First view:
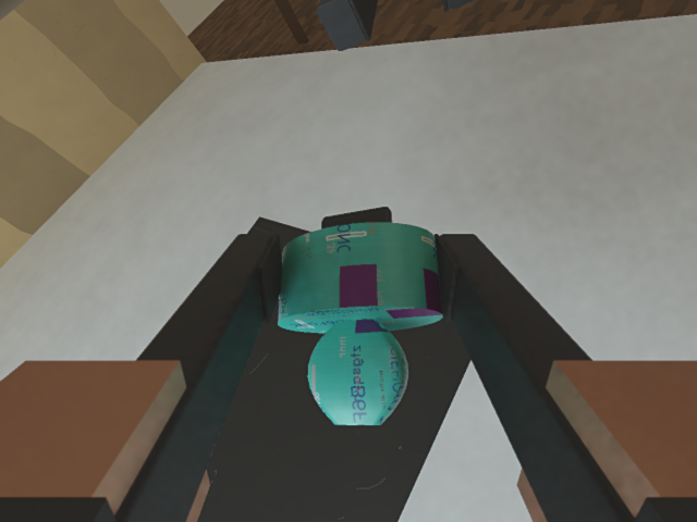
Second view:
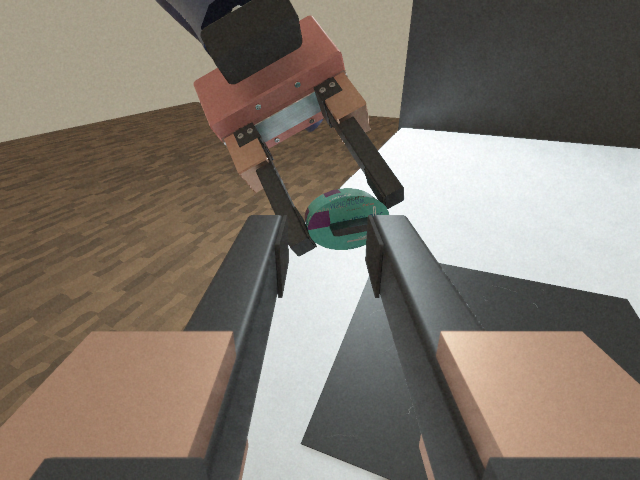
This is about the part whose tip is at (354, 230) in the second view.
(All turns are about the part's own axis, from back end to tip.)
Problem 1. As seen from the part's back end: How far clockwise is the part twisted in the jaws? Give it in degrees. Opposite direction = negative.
-19

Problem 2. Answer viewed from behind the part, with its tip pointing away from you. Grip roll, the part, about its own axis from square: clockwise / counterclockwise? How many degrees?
counterclockwise, 19°

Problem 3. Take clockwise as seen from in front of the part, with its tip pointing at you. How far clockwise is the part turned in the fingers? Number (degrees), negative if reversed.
19
